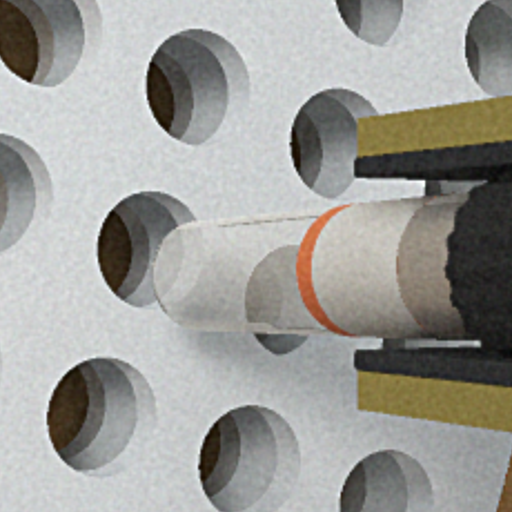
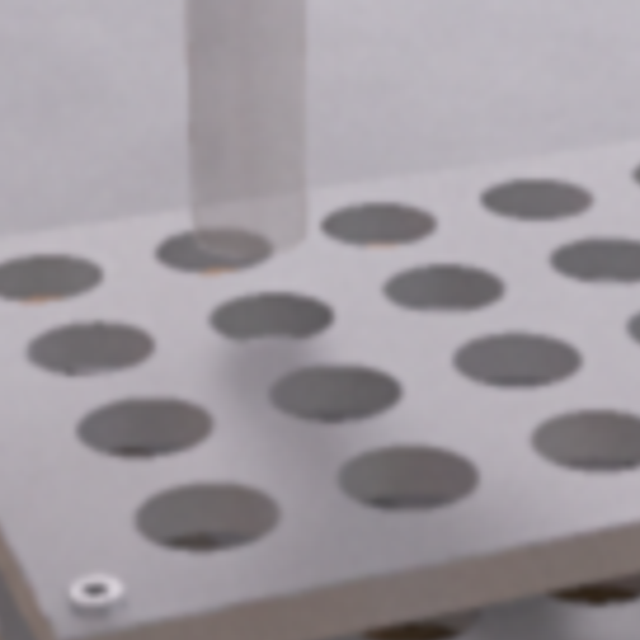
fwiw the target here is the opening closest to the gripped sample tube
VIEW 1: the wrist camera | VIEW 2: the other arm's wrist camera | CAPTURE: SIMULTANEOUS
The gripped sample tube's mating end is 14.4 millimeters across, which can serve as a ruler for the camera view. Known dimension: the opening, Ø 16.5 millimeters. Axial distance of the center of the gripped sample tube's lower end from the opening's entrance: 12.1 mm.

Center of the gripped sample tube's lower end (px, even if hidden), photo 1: (197, 276)
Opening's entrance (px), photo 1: (151, 250)
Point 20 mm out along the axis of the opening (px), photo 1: (219, 248)
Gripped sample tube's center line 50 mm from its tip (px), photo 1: (433, 267)
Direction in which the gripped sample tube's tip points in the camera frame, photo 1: [-0.37, 0.02, 0.93]
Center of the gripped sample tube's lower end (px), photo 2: (249, 238)
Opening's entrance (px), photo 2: (271, 317)
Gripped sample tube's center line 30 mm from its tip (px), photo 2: (245, 3)
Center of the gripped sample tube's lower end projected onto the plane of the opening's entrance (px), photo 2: (254, 327)
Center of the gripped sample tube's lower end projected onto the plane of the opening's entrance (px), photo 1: (157, 275)

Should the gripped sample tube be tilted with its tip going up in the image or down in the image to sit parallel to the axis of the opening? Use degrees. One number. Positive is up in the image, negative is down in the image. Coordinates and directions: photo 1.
1

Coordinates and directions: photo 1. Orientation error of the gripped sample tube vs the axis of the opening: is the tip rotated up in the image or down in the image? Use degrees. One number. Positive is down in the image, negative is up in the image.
1

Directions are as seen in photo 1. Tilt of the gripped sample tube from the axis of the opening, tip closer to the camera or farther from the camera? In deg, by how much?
Closer, 1°

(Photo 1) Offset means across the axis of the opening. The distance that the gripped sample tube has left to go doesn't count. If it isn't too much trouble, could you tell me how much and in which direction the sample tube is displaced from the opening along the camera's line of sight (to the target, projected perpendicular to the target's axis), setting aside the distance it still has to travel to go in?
1 mm away from the camera

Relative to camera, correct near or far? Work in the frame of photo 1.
Near

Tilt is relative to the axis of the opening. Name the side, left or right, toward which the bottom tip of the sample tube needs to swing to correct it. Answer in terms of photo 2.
right
